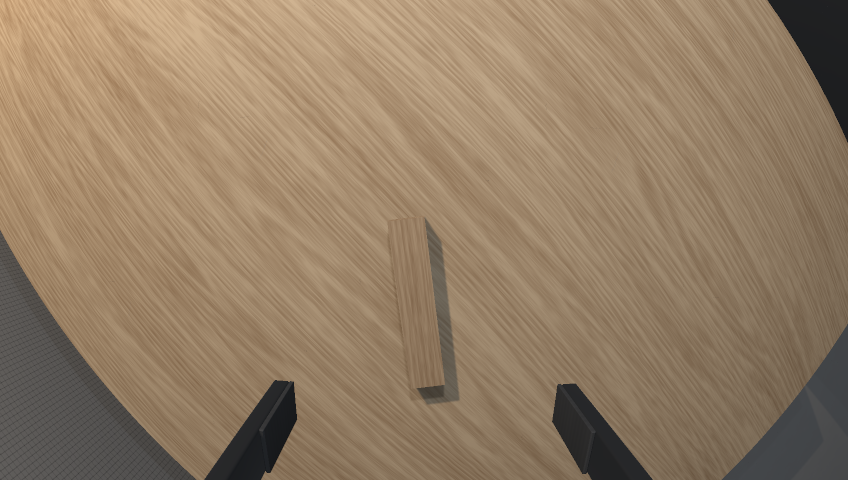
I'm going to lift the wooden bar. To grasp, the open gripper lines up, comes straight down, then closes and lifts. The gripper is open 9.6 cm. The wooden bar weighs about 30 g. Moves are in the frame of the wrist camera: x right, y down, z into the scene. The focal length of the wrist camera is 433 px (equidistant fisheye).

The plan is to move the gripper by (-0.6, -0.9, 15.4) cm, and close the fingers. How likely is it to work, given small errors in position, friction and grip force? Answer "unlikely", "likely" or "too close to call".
too close to call

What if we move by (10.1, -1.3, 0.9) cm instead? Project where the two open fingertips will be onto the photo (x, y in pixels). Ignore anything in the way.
(565, 359) and (747, 342)

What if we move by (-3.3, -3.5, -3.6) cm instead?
(155, 318) and (482, 335)
